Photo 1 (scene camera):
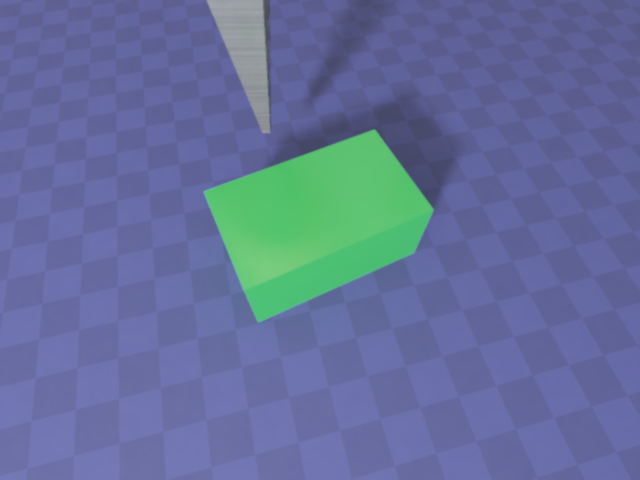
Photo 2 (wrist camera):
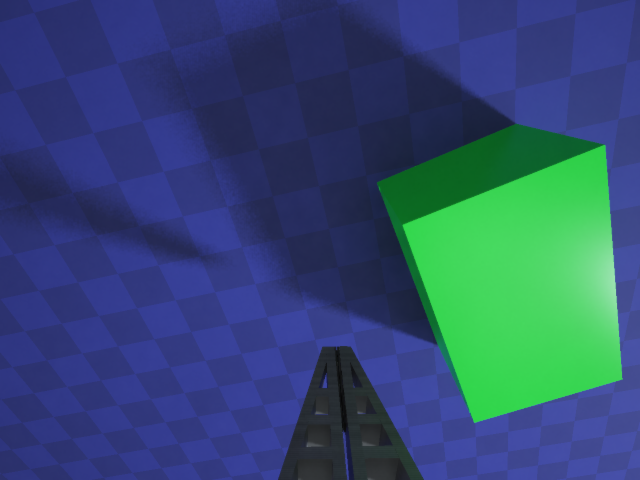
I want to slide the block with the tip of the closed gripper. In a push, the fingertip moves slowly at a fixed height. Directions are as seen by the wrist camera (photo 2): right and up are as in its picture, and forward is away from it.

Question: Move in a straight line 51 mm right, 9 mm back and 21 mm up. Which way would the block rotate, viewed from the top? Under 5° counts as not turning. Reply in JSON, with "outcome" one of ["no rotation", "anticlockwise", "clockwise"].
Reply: {"outcome": "no rotation"}

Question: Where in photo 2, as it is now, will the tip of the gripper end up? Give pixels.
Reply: [474, 301]
